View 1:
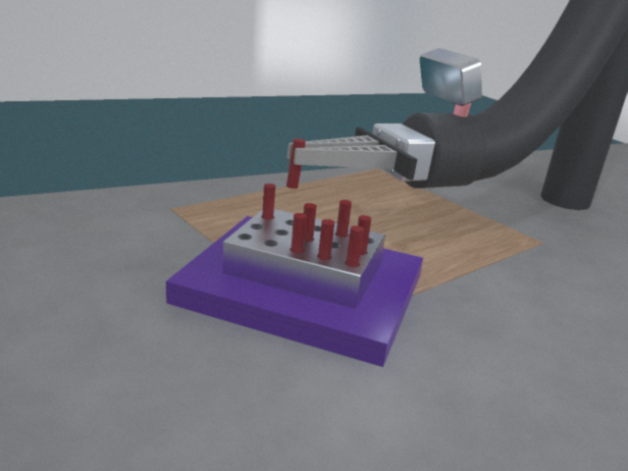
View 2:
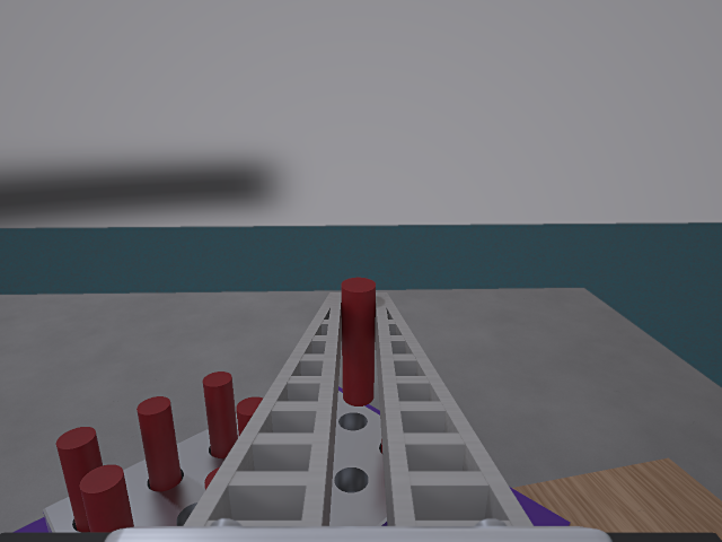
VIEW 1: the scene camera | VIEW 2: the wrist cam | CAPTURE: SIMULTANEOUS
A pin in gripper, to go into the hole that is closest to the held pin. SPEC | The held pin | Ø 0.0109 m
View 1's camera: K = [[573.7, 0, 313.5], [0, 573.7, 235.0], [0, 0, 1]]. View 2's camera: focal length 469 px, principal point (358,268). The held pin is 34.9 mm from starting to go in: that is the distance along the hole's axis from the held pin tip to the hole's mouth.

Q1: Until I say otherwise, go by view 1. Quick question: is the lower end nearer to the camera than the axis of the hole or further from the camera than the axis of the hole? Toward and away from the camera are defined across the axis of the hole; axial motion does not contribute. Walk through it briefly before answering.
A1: View 1: lower end at (292,186), hole at (291,222)
View 2: lower end at (358,396), hole at (351,479)
Let g be the gap along the axis, d the offset away from view 1's camera, and s the offset to the right in view 1
s ≈ -2.4 mm
In view 1 it looks 32.4 mm out along the axis: 0.91 g + 0.41 d = 32.4
In view 2 it looks 2.6 mm across the axis (right is positive): 0.9 d - 0.44 s = 2.6
Solving: g = 34.8 mm, d = 1.7 mm
So: Further
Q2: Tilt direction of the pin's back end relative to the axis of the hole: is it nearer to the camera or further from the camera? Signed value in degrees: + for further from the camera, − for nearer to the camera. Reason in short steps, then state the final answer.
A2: If it were straight, the pin would be seen about 69° from end-on
It's seen about 71° from end-on
Its back end leans 71 - 69 = 2° further from the camera, so its lower end points nearer to the camera
So: 2
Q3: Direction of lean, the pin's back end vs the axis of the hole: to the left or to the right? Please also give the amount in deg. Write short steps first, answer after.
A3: Lower end at (292,186)
30 mm back along its center line: (297,154)
If it were straight, that would be at (294,155)
The difference has a component of 2.7 px to the right
At about 1.13 px/mm, that's 2.7 / 1.13 = 2.4 mm
Its back end leans asin(2.4 / 30) = 5° that way, so its lower end points to the left
So: Right, 5°
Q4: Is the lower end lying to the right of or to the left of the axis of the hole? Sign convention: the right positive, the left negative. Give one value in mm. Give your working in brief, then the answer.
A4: Lower end at (292,186), hole at (291,222)
Gap along the axis ≈ 34.9 mm
Pushed straight in, it lands at (289,221)
Its miss has a component of 2.6 px to the left
Scale that way ≈ 1.08 px/mm
Offset = 2.6 / 1.08 = 2.4 mm
So: -2.4
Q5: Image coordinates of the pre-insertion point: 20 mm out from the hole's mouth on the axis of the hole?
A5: (293,202)
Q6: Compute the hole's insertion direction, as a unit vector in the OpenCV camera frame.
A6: [-0.09, 0.90, 0.43]
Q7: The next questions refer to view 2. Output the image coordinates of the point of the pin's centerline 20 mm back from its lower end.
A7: (358,347)
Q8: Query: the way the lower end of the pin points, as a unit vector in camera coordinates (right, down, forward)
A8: [0.00, 0.92, 0.40]
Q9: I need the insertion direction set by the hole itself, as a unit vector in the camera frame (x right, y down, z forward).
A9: [0.00, 0.95, 0.32]
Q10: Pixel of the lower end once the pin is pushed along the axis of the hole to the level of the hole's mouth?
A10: (358,476)
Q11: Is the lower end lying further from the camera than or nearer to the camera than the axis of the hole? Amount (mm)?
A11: Further, 1.4 mm
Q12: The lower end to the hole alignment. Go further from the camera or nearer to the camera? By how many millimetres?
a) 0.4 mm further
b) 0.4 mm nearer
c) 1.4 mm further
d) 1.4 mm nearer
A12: d
